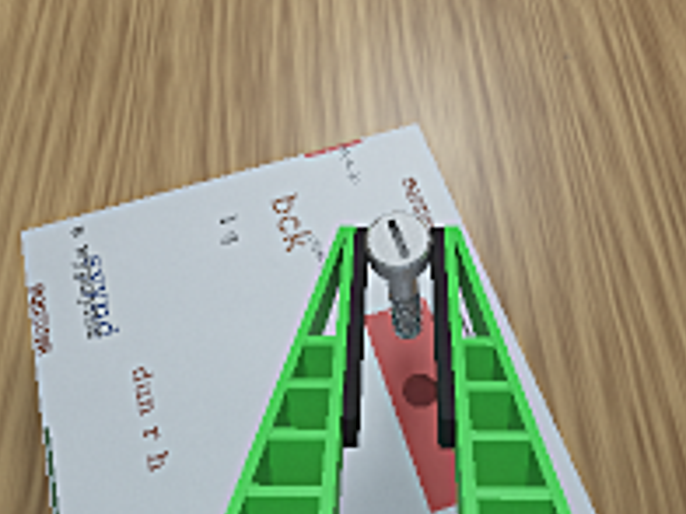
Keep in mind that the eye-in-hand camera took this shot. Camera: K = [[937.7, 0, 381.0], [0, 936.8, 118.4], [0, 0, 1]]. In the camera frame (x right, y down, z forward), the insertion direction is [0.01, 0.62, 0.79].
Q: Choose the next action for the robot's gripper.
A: Tilt the held fastener's top 3° right, pivoting on its lower end. Shift the held fastener 2.9 mm right and 10.7 mm to the near side. Then push it straight in.
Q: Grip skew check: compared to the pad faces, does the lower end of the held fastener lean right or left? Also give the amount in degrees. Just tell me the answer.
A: right, 3°
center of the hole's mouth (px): (420, 390)
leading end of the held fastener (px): (407, 326)
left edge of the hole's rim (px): (402, 389)
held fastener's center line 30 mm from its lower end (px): (399, 254)
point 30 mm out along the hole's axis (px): (423, 323)
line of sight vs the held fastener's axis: 24°
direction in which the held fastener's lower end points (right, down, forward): [0.07, 0.60, 0.80]
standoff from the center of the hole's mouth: 6.1 mm
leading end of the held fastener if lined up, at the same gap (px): (421, 378)
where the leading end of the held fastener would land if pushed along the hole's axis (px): (407, 339)
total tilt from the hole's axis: 3°
